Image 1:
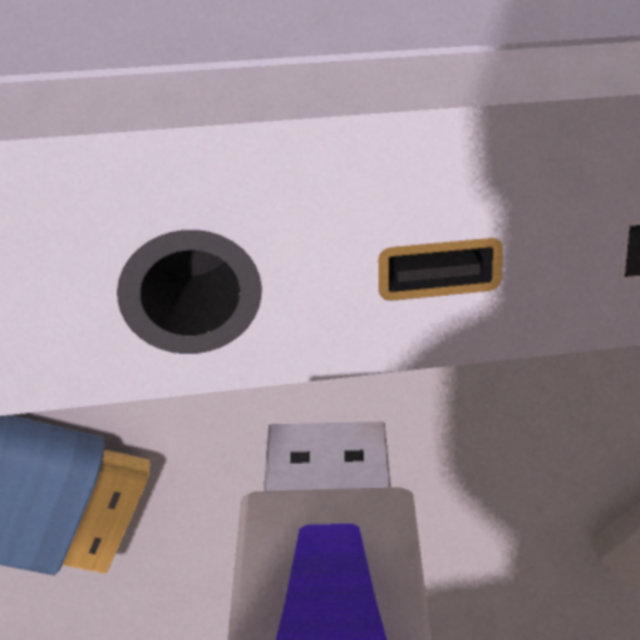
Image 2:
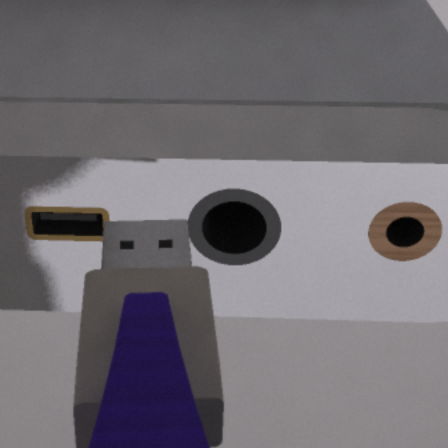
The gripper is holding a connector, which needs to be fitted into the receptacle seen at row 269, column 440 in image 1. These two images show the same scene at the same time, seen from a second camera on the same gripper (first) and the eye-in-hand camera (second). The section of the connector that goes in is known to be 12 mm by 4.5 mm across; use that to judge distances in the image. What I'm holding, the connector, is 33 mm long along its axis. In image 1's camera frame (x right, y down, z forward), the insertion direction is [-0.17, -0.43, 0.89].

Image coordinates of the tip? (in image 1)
[326, 439]
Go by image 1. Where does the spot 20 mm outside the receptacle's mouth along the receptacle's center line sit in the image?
[485, 367]
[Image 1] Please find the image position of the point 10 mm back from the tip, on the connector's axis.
[327, 504]
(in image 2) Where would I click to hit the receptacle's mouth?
[67, 223]
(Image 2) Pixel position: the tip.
[146, 231]
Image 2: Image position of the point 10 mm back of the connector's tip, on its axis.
[146, 278]
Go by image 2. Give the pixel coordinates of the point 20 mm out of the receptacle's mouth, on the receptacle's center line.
[40, 307]
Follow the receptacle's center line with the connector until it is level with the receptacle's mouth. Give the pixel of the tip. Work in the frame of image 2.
[155, 174]
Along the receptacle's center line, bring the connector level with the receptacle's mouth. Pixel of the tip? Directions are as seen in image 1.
[311, 359]
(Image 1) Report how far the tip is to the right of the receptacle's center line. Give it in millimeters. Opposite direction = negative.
-17.4
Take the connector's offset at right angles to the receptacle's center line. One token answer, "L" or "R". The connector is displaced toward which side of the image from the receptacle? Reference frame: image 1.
L
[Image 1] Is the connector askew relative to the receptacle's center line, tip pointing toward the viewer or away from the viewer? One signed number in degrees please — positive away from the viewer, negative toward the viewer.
2
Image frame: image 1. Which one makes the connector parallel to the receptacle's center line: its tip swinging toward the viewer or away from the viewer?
Toward
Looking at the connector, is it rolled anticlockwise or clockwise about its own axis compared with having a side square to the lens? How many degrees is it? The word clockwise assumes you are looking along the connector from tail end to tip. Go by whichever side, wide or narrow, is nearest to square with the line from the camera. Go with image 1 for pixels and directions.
0°
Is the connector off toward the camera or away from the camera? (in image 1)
away from the camera
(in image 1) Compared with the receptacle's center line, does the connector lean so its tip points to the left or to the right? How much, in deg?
6° right
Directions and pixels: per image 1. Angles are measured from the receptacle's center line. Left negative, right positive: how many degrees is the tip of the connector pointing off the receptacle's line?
6°
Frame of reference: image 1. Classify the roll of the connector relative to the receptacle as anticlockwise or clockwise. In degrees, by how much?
1° clockwise
